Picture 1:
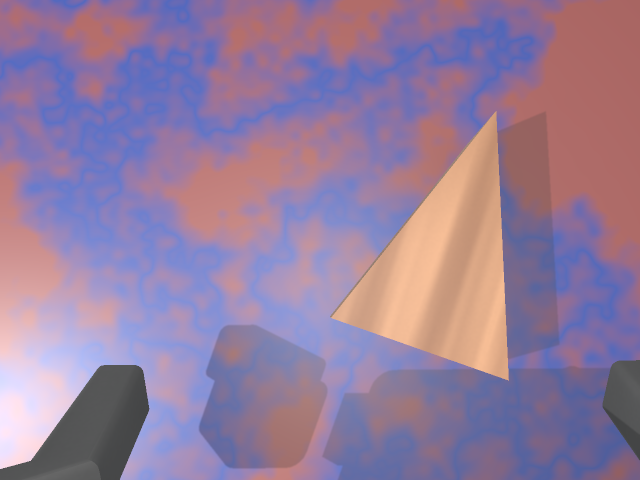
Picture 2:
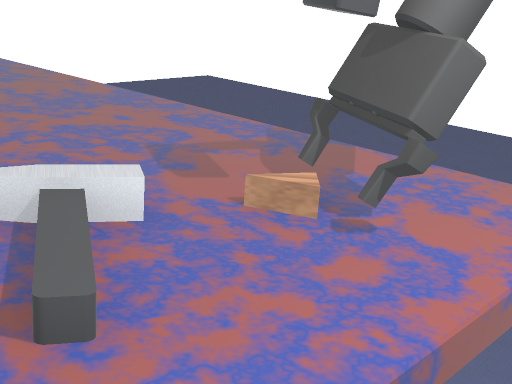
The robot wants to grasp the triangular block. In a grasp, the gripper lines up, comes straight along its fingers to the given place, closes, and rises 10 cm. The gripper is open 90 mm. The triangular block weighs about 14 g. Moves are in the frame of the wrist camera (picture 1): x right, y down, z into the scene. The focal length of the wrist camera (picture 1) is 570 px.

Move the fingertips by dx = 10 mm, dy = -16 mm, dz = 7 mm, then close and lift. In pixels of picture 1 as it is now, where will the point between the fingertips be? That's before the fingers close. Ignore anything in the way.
[421, 301]

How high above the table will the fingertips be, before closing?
21 mm

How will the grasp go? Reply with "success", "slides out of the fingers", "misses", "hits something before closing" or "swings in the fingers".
success

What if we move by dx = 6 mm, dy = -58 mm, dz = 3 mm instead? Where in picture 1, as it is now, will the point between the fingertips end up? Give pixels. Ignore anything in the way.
[402, 97]

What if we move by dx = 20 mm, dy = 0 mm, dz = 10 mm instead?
[466, 375]

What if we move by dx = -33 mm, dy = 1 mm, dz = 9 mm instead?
[215, 380]

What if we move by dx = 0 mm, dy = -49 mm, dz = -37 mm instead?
[403, 89]

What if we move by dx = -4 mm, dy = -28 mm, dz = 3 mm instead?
[354, 244]

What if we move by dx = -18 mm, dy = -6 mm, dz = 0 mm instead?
[286, 356]
